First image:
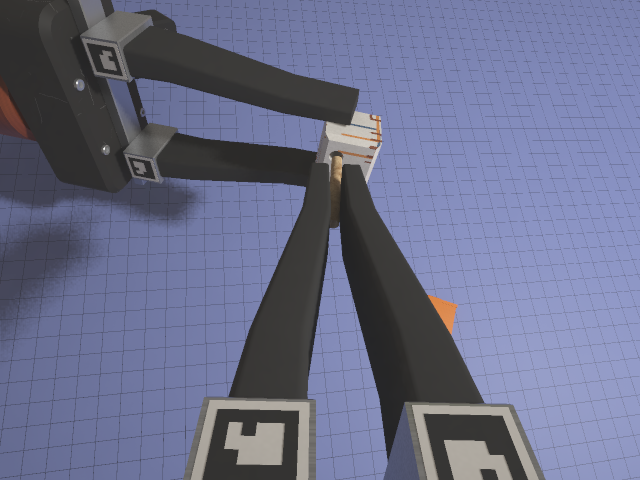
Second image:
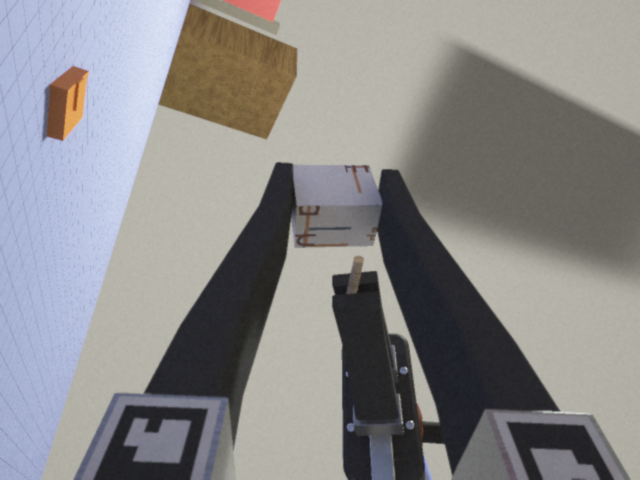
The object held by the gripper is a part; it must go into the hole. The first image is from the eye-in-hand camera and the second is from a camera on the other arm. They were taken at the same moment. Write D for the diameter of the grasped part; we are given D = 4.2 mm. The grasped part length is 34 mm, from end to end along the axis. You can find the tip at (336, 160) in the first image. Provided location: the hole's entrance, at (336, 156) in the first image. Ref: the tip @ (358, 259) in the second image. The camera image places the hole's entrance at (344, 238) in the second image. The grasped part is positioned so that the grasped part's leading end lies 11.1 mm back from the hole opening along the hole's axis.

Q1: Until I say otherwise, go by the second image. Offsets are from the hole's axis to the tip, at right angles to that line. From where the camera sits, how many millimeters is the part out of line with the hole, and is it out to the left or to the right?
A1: 7.1 mm, to the right

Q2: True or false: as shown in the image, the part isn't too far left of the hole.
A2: True

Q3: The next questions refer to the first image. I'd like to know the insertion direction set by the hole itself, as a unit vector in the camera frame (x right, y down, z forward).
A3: [0.07, -0.76, 0.64]

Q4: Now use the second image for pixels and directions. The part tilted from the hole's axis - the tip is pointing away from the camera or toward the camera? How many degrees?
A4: 0°

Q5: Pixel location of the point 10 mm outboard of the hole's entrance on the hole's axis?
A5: (341, 256)

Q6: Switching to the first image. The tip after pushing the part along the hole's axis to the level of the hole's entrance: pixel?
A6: (337, 142)

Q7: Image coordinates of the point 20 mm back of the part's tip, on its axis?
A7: (334, 195)

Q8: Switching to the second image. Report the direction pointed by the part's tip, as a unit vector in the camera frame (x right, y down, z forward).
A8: [0.09, -0.72, -0.69]

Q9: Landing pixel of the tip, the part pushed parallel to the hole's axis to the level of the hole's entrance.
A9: (363, 239)

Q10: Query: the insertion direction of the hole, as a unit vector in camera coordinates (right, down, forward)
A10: [0.09, -0.72, -0.69]

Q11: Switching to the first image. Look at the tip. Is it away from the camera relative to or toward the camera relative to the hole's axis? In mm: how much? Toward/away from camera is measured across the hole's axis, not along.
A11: 7.2 mm toward

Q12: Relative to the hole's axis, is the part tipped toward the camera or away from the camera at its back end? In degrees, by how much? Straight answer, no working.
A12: 0°

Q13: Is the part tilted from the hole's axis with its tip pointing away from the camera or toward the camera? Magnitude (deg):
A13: 0°
